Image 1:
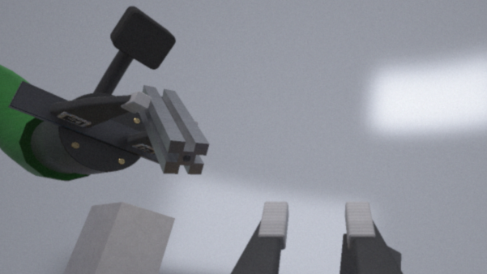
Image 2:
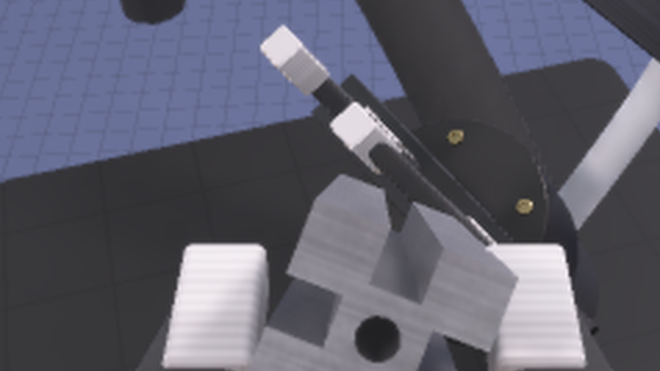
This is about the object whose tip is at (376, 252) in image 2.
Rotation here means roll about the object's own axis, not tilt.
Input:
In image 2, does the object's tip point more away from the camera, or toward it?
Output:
Away
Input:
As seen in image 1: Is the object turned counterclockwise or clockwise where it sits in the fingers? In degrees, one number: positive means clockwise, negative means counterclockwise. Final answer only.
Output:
-21
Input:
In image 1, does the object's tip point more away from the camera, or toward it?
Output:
Toward
